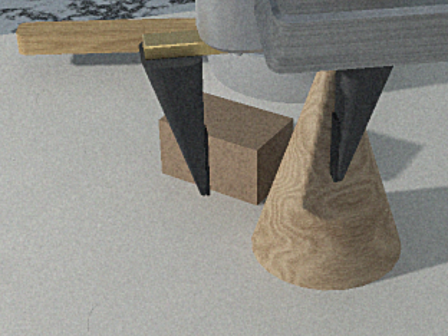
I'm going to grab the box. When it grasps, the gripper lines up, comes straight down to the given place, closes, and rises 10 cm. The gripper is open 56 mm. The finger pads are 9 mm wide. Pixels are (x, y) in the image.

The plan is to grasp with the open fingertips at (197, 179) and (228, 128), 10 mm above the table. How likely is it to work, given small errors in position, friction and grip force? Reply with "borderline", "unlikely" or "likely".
likely
